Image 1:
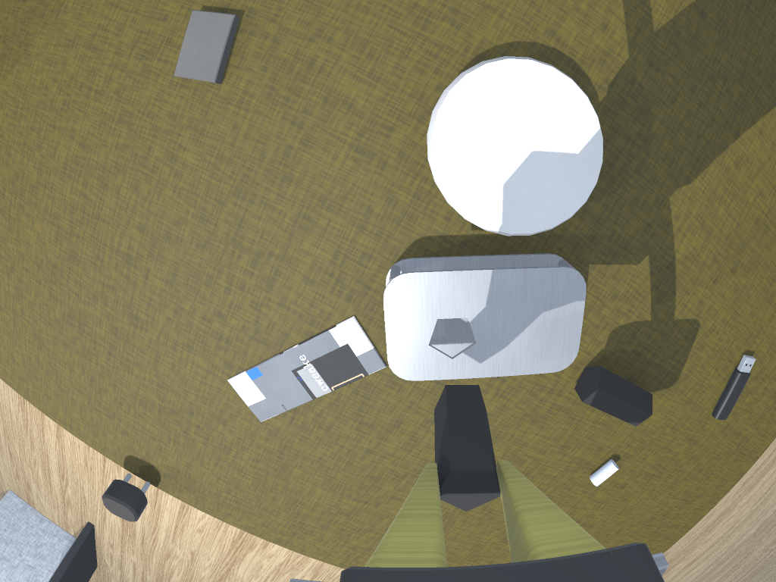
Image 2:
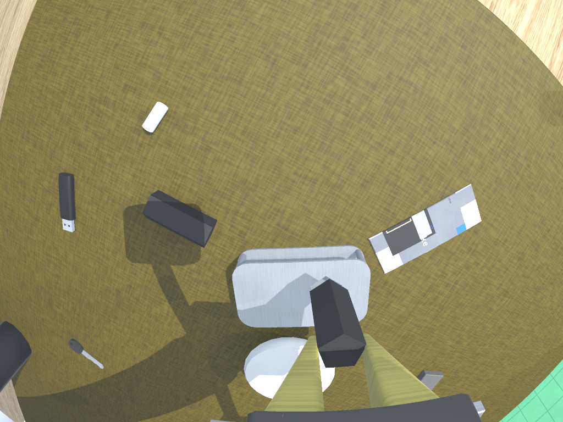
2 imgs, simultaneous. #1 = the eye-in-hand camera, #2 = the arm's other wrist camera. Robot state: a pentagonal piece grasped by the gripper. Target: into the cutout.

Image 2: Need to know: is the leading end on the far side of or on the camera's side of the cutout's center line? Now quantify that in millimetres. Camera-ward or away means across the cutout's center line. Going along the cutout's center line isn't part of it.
16.9 mm to the camera's side

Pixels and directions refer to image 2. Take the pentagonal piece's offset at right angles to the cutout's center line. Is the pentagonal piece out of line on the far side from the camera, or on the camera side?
On the camera side, 16.9 mm.

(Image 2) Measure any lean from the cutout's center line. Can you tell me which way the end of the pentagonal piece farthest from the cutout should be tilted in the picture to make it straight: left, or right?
Left

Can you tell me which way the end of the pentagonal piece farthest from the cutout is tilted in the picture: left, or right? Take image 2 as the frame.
Right
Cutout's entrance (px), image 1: (452, 337)
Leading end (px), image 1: (460, 403)
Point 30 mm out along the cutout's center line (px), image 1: (459, 369)
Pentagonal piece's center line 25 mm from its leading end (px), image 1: (464, 441)
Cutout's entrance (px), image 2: (325, 290)
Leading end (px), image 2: (328, 295)
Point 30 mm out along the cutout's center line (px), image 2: (329, 315)
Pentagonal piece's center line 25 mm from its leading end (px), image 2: (334, 320)
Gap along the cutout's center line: 31.5 mm
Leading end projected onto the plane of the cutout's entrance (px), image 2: (324, 270)
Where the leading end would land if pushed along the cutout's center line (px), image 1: (454, 366)
